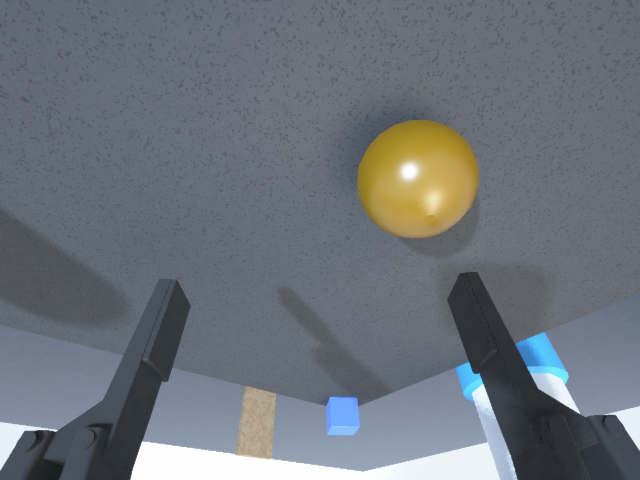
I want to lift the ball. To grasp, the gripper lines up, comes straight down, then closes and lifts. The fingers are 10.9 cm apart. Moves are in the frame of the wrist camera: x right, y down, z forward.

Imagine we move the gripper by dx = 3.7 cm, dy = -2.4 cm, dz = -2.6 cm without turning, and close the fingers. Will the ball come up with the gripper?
No

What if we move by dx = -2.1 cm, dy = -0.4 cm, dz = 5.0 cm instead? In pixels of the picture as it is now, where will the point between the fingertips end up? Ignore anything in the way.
[282, 268]

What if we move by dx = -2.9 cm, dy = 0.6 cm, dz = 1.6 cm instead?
[255, 296]

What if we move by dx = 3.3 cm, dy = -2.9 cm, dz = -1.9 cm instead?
[414, 214]

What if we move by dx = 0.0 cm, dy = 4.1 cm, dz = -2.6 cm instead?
[319, 429]

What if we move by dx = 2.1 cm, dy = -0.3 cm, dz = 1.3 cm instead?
[365, 278]

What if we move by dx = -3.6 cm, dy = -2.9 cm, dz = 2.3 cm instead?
[243, 221]

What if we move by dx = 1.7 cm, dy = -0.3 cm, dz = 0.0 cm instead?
[360, 282]

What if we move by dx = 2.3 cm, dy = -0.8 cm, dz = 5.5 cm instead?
[358, 261]
